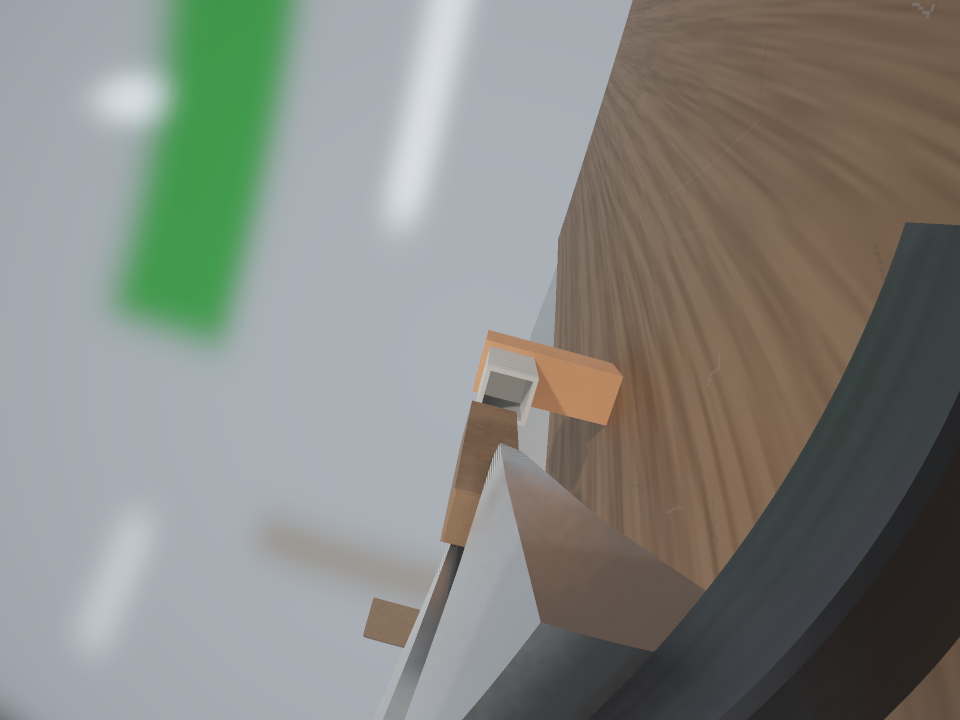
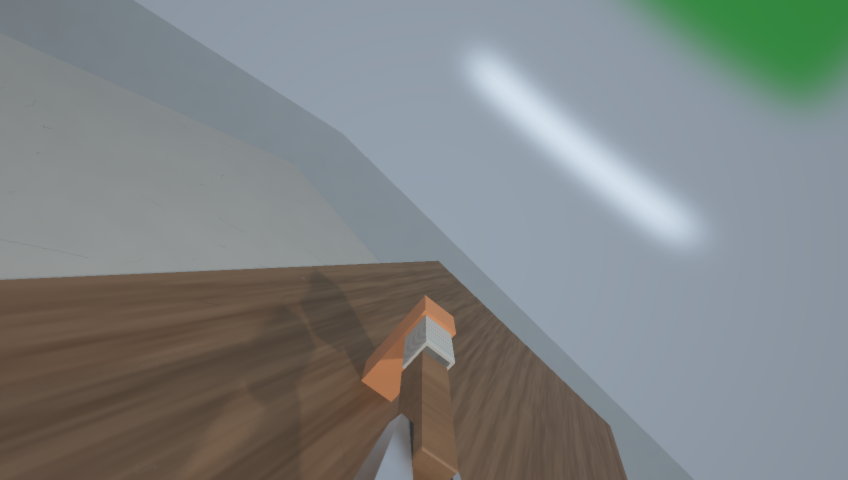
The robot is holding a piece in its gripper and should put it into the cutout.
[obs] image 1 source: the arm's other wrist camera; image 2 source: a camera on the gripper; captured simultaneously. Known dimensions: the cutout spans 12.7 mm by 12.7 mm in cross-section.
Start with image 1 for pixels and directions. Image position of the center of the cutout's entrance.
[506, 396]
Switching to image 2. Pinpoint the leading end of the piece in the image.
[424, 369]
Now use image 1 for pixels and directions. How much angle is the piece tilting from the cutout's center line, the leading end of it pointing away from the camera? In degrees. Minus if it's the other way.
0
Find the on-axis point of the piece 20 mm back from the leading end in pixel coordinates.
[485, 458]
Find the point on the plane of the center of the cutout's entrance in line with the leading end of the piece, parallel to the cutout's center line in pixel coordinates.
[490, 409]
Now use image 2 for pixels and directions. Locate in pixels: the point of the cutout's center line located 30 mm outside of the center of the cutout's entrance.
[429, 415]
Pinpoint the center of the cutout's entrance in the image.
[428, 365]
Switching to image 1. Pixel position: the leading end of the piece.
[488, 426]
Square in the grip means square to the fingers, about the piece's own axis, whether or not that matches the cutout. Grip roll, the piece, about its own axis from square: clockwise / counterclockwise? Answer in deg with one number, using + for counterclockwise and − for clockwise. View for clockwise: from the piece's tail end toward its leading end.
+9
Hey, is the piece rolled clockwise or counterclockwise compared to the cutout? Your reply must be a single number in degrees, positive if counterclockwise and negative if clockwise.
0
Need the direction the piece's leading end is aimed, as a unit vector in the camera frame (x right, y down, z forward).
[0.05, -0.25, 0.97]
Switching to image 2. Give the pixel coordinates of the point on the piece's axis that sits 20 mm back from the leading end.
[424, 404]
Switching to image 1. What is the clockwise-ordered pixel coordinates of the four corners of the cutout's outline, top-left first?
[490, 370], [533, 381], [521, 421], [479, 410]
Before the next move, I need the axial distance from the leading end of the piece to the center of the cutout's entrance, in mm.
13
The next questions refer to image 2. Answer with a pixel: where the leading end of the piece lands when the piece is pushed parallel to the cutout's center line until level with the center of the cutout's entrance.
[424, 351]
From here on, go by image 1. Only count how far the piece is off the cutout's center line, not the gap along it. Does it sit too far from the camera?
Yes.
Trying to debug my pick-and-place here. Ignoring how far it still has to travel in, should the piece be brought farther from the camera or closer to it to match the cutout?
Closer
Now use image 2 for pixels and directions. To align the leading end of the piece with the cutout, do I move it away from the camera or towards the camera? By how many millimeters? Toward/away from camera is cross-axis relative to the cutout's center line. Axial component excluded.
6 mm away
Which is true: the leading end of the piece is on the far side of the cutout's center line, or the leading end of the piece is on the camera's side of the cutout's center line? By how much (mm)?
6 mm to the camera's side
